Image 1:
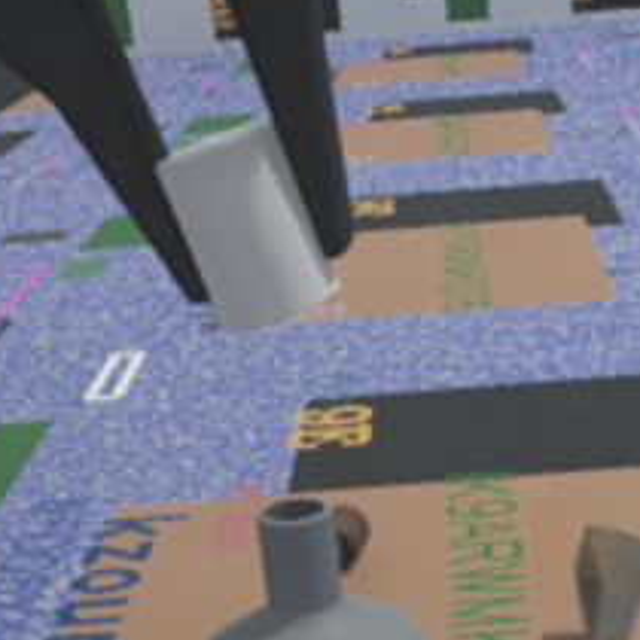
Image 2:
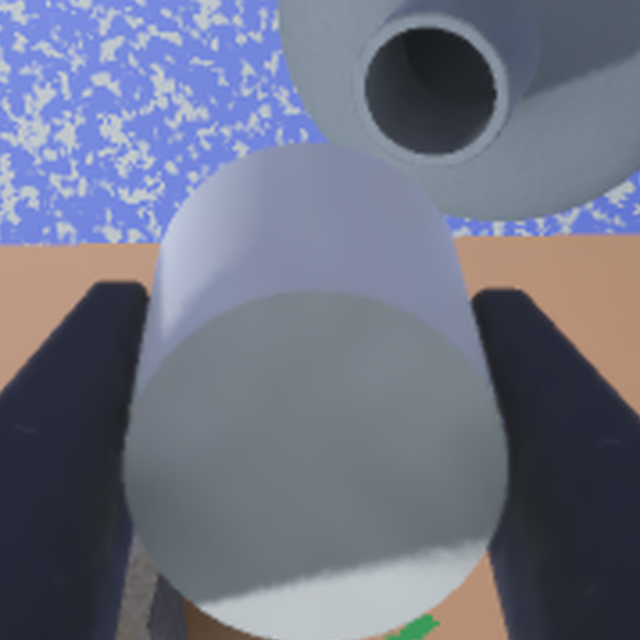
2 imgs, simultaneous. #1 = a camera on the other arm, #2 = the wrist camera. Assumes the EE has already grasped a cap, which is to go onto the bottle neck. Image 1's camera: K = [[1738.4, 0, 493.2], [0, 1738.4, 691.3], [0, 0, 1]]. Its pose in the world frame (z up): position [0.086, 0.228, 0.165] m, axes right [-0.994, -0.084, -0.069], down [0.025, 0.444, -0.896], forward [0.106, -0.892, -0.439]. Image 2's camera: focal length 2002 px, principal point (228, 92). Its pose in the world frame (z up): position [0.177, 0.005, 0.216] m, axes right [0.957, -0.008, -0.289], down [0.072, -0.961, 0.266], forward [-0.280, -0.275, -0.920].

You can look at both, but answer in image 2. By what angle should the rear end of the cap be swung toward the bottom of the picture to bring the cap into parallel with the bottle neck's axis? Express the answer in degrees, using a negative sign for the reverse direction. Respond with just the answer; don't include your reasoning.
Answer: 1
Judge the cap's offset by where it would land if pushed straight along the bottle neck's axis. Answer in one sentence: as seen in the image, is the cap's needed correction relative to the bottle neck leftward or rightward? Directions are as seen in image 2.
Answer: Its needed correction is rightward.
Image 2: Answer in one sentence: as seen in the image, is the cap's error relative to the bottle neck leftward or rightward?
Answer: Its error is leftward.
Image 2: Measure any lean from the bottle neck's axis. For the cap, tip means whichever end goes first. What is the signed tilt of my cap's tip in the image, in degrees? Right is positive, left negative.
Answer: -15°
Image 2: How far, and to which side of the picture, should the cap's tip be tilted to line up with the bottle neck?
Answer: 15° to the right
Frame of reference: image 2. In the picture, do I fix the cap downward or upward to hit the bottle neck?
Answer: Fix it upward in the picture.
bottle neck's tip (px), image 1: (293, 509)
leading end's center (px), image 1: (282, 308)
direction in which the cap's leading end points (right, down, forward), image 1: [0.33, 0.85, 0.42]
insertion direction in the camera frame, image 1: [0.07, 0.90, 0.44]
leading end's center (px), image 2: (307, 288)
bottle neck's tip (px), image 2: (429, 91)
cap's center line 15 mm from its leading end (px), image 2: (311, 380)
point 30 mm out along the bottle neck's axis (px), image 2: (337, 216)
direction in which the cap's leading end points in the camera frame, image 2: [0.02, -0.25, 0.97]
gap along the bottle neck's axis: 32 mm
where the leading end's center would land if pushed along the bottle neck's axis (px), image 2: (411, 142)
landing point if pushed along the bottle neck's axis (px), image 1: (306, 500)
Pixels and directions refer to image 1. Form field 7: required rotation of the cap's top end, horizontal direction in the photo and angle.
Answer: Right, 15°
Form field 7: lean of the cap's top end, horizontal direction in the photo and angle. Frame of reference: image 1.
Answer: Left, 15°
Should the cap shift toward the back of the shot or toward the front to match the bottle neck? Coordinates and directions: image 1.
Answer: Toward the front
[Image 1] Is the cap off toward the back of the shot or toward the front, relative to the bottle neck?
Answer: Toward the back
